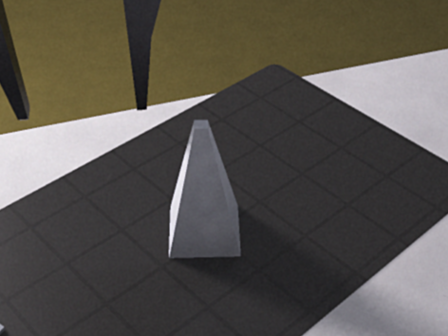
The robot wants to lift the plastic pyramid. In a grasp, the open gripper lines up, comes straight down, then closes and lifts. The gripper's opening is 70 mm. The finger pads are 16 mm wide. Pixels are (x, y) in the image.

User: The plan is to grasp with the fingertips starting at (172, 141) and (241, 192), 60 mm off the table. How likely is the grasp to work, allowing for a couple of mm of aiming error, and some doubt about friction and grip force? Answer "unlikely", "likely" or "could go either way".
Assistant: could go either way
